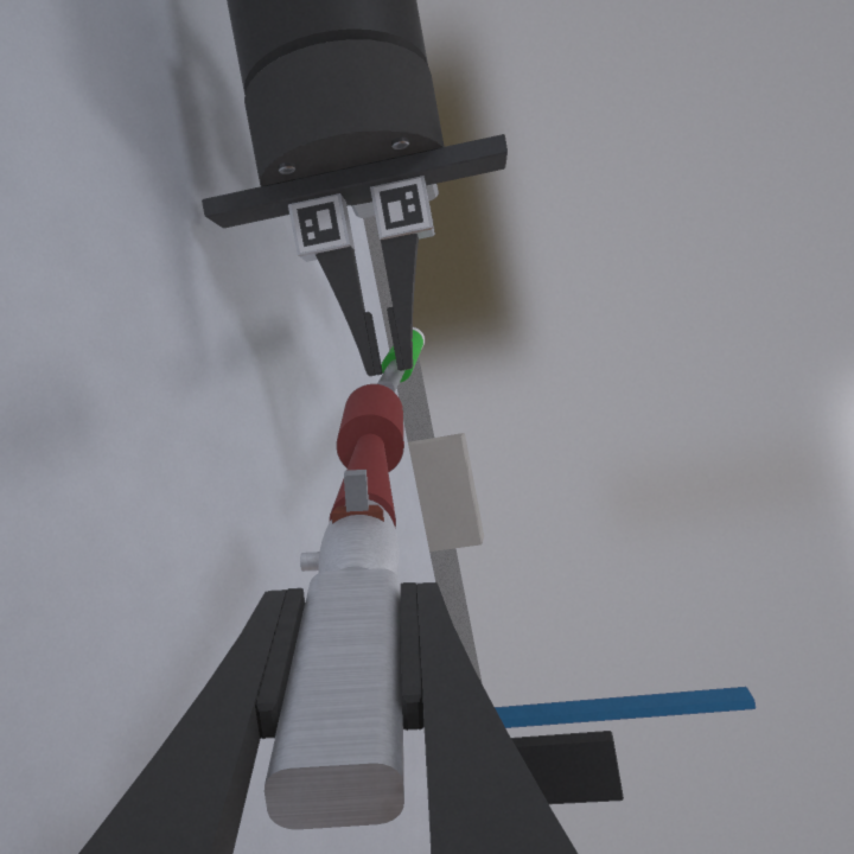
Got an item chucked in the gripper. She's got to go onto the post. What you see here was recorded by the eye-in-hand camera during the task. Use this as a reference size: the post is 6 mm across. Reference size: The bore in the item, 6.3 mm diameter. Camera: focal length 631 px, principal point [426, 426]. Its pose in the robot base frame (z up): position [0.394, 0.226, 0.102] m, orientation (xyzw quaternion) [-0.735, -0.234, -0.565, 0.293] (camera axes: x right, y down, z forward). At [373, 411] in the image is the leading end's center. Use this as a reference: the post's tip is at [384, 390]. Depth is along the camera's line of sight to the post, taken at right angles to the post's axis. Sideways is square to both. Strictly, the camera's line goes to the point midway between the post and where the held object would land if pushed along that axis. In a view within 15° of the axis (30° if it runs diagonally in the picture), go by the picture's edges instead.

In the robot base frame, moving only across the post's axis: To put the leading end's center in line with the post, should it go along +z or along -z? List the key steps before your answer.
Move right ≈ -0.2 mm, along [0.60, -0.27, 0.75]
Move to the far side ≈ 2.5 mm, along [0.64, -0.40, -0.66]
z: -0.2 × 0.75 + 2.5 × -0.66 = -1.8 mm
Answer: -z

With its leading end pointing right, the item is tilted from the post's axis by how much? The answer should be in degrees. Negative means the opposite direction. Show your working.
Leading end at [373, 411]
50 mm back along its center line: [364, 502]
If it were straight, that would be at [332, 489]
The difference has a component of 35.0 px right
At about 5.75 px/mm, that's 35.0 / 5.75 = 6.1 mm
Its rear end leans asin(6.1 / 50) = 7° that way, so its leading end points left
Answer: -7

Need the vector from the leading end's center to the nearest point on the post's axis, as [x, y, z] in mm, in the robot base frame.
[1.5, -0.9, -1.7]

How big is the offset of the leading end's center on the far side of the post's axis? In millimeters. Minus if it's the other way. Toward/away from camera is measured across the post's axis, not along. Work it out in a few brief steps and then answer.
Leading end at [373, 411], post at [384, 390]
Gap along the axis ≈ 31.0 mm
Pushed straight on, it lands at [389, 383]
Its miss has a component of 8.0 px to the near side
Scale that way ≈ 3.25 px/mm
Offset = 8.0 / 3.25 = 2.5 mm
Answer: -2.5

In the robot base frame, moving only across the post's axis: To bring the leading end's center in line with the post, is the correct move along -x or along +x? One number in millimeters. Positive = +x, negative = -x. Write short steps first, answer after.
Move right ≈ -0.2 mm, along [0.60, -0.27, 0.75]
Move to the far side ≈ 2.5 mm, along [0.64, -0.40, -0.66]
x: -0.2 × 0.6 + 2.5 × 0.64 = 1.5 mm
Answer: 1.5

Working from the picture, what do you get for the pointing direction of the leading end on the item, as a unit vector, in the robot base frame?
[0.41, 0.90, -0.17]

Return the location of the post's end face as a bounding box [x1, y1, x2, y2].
[374, 380, 394, 399]

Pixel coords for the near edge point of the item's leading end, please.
[387, 386]

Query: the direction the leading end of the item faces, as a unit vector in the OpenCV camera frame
[-0.05, -0.34, 0.94]

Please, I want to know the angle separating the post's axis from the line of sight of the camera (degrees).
16°

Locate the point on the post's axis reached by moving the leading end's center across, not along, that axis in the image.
[368, 419]

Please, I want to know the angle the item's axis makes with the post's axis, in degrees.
7°
